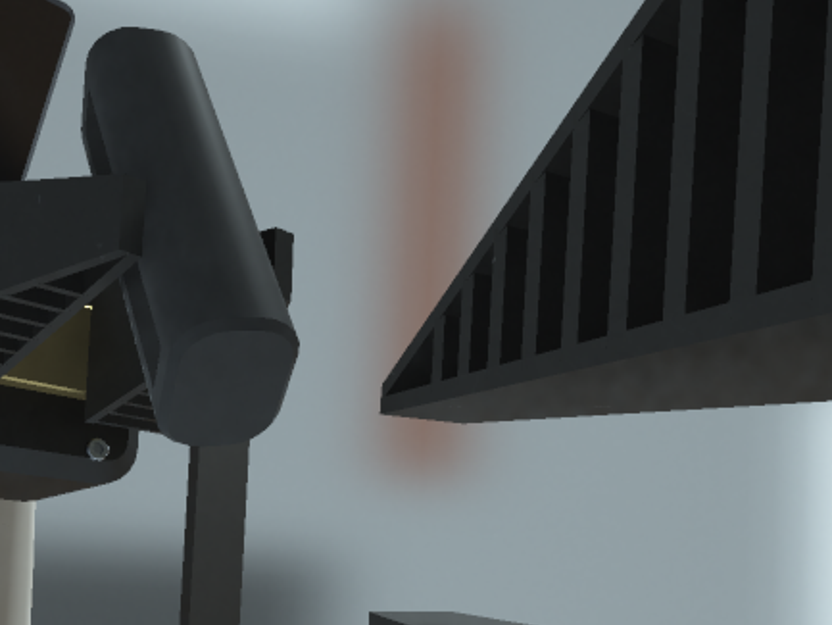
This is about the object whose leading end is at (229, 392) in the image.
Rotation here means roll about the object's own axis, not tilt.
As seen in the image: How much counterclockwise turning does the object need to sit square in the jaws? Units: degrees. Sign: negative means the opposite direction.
-19
